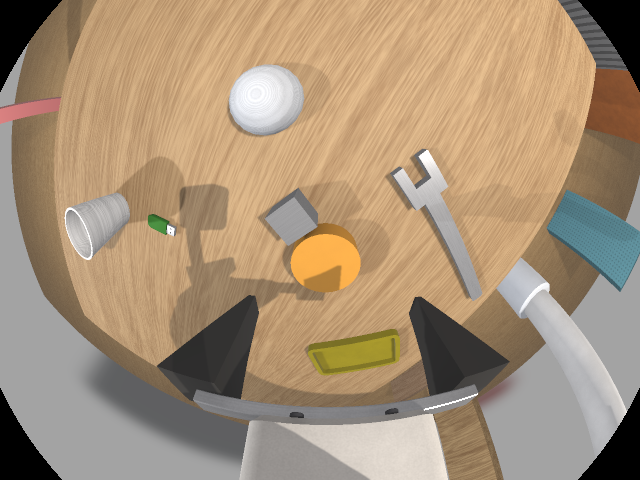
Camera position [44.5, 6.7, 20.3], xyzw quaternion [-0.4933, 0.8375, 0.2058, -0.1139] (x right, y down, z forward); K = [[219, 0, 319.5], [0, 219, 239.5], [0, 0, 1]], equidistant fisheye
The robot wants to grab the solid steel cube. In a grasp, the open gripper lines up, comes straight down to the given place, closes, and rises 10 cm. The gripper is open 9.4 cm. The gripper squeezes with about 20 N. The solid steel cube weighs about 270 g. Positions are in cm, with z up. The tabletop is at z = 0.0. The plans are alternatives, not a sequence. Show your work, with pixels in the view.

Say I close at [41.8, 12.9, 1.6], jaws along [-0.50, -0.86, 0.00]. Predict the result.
Open fingertips: [228, 198] and [328, 197]
Their height above the table: 1.6 cm
Way in: clear.
The fingers overlap it by 1.7 cm from their tips.
They meet a corner or a slope.
That's too steep for friction to hold.
Answer: It slips out as the fingers close.

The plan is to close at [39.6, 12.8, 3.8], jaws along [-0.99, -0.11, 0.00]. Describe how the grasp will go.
Open fingertips: [250, 182] and [320, 265]
Their height above the table: 3.8 cm
Way in: clear.
Between the pads: nothing. They close 0.5 cm short of it.
Answer: The fingers miss it, and close on air.

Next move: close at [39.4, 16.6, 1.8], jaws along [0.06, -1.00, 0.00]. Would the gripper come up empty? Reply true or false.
Open fingertips: [226, 258] and [297, 212]
Their height above the table: 1.8 cm
Way in: a finger hits the solid steel cube at [291, 212].
Answer: true
